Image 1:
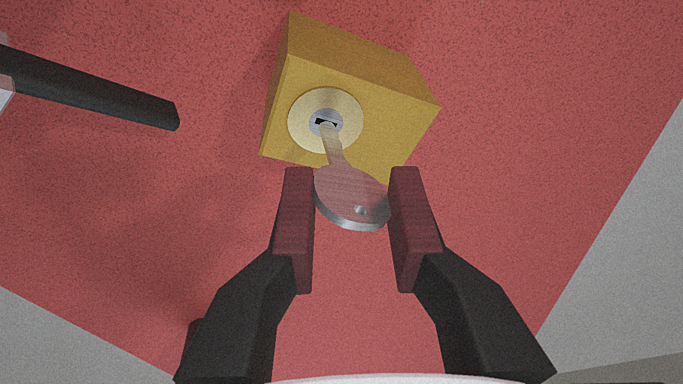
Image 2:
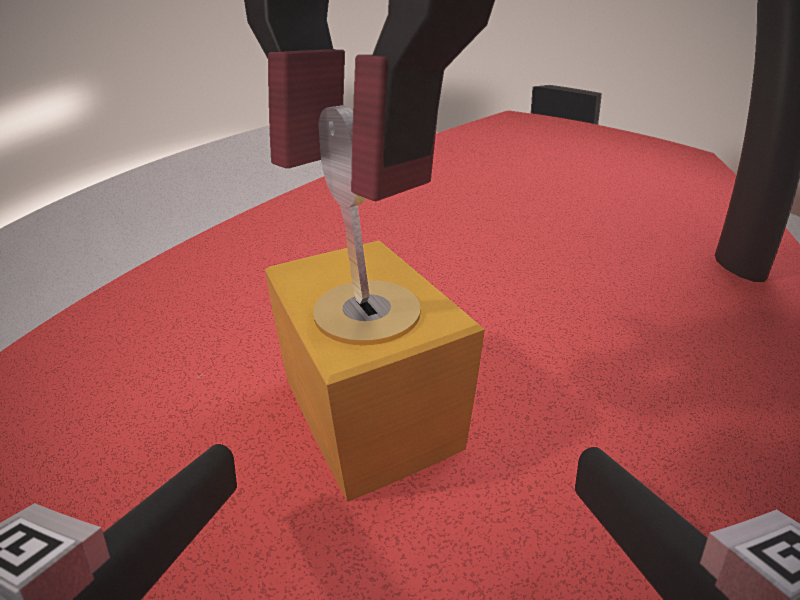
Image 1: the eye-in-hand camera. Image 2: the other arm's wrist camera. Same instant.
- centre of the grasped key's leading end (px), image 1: (327, 123)
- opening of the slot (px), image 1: (326, 123)
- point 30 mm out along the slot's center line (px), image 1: (332, 170)
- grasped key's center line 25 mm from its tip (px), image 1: (340, 161)
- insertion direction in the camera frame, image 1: [-0.10, -0.68, 0.73]
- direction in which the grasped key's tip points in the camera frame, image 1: [-0.21, -0.66, 0.72]
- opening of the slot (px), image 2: (366, 307)
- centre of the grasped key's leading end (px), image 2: (361, 301)
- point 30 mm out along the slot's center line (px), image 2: (362, 211)
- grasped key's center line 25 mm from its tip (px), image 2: (349, 219)
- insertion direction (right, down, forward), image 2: [0.00, 0.84, 0.54]
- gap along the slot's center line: 3 mm
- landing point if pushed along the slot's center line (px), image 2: (361, 308)
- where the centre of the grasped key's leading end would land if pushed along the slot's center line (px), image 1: (327, 120)
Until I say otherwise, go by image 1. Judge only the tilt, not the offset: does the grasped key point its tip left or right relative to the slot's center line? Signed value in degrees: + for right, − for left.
-6
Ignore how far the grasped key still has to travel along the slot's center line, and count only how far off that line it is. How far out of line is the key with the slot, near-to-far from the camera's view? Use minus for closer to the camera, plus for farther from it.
-1 mm
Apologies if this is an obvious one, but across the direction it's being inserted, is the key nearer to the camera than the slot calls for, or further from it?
nearer
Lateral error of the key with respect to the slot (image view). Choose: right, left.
Right
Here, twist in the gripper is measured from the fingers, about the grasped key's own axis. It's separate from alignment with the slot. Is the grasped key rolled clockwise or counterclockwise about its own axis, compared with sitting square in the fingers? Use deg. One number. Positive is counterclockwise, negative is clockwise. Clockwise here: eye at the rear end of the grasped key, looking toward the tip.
-21
